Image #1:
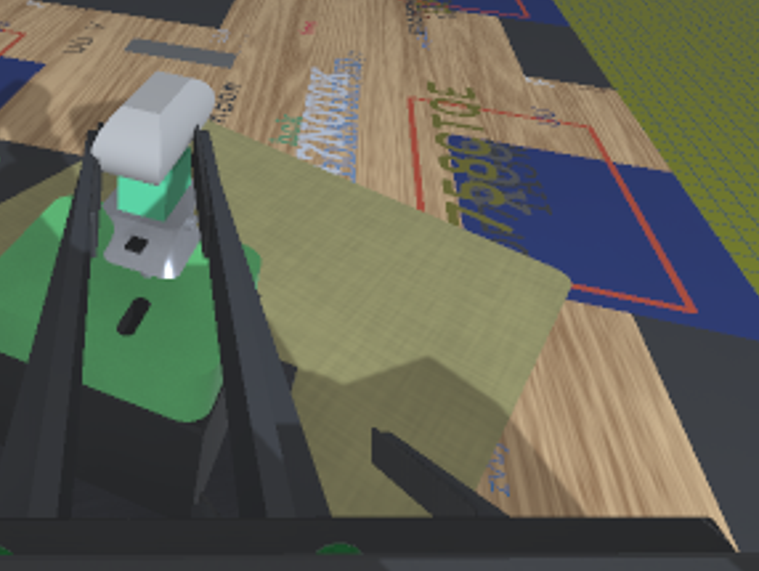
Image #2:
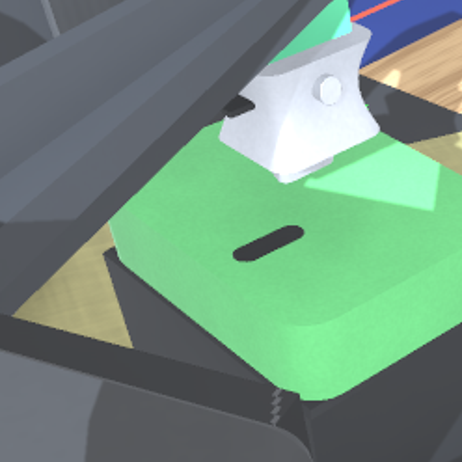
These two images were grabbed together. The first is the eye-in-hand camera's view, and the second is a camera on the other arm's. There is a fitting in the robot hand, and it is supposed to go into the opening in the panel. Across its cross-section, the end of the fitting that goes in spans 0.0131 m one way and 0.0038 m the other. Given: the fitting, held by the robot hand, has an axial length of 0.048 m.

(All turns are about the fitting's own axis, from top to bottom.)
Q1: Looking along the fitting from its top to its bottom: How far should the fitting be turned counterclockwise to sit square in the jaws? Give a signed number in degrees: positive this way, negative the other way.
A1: 24
